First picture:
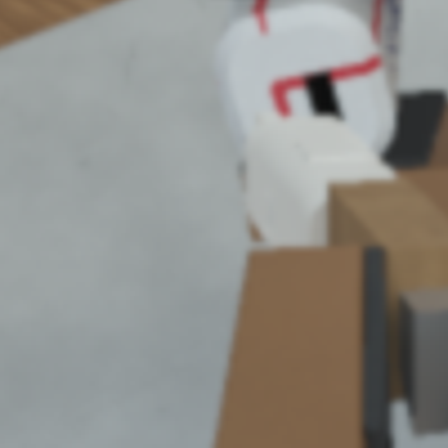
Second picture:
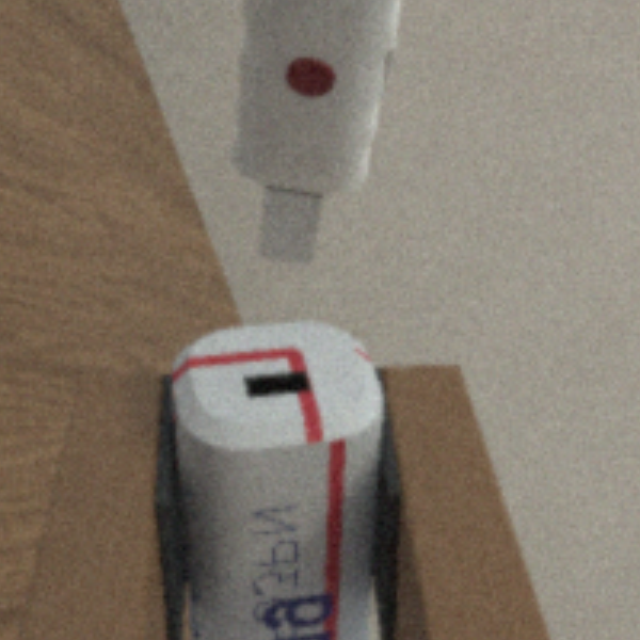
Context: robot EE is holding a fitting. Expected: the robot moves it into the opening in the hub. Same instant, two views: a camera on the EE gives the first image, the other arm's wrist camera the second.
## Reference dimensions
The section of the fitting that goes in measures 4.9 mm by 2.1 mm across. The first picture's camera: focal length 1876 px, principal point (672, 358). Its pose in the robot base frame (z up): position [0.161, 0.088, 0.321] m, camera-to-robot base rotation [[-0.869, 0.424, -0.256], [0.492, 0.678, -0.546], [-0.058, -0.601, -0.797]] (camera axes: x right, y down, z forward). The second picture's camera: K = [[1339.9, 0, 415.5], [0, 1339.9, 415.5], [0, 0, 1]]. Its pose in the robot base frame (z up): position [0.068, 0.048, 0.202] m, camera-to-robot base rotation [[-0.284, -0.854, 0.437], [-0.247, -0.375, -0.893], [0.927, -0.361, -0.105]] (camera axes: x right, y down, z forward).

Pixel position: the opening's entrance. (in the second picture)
(277, 384)

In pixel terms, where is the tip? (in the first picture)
(263, 132)

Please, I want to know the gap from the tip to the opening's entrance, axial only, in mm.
11 mm

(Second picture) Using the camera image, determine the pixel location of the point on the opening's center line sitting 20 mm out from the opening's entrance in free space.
(277, 202)

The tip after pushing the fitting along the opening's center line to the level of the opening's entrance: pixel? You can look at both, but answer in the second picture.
(285, 349)

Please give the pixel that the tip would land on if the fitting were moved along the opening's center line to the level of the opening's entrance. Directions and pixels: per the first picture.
(272, 93)

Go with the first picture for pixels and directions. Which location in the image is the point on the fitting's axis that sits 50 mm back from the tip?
(404, 294)

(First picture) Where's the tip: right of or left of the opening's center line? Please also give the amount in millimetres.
Left, 5 mm

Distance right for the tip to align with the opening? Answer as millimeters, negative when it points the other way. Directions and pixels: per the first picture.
5

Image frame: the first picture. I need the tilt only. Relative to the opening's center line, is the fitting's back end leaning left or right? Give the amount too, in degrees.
Right, 16°

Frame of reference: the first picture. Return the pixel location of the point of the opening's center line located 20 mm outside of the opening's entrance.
(310, 170)

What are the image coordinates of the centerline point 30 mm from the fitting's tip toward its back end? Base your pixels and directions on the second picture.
(321, 5)

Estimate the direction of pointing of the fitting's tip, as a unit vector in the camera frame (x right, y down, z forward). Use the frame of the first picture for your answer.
[-0.41, -0.36, 0.84]

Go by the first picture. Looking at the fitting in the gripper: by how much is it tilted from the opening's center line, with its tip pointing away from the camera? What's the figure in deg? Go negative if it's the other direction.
10

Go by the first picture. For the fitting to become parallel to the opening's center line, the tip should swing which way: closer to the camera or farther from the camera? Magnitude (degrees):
Closer, 10°

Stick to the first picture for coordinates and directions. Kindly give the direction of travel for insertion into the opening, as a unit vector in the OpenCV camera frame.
[-0.10, -0.48, 0.87]

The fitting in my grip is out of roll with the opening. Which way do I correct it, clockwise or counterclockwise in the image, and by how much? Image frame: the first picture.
Counterclockwise, by 16°.

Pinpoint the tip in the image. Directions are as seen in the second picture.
(285, 255)

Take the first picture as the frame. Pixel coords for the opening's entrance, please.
(323, 98)

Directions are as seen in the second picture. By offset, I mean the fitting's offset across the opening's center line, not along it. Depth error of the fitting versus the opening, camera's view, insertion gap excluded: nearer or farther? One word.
farther

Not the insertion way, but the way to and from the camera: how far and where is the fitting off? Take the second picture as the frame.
5 mm too far from the camera
